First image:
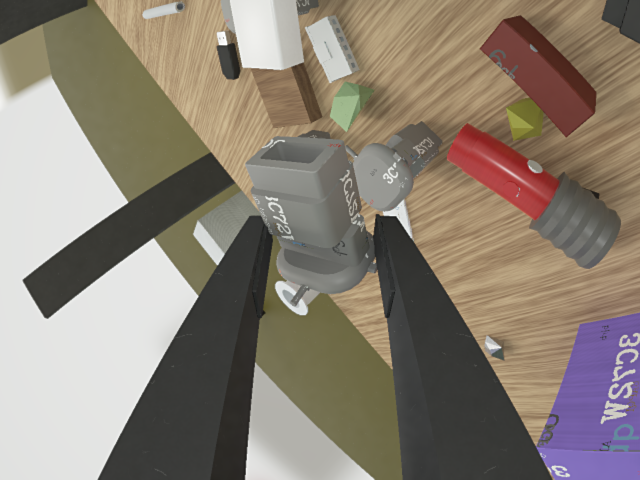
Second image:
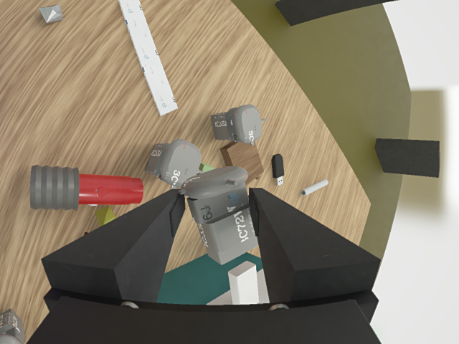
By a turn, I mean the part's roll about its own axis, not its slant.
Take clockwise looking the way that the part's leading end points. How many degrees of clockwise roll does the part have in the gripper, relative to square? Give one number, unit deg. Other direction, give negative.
-30.4
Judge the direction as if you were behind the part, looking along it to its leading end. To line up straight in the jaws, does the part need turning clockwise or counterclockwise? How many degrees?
clockwise, 30.4°
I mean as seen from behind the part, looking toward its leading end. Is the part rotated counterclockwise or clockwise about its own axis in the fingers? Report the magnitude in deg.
counterclockwise, 30.4°
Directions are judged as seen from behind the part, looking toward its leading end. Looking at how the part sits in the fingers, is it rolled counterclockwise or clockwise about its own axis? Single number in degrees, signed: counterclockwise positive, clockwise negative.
30.4
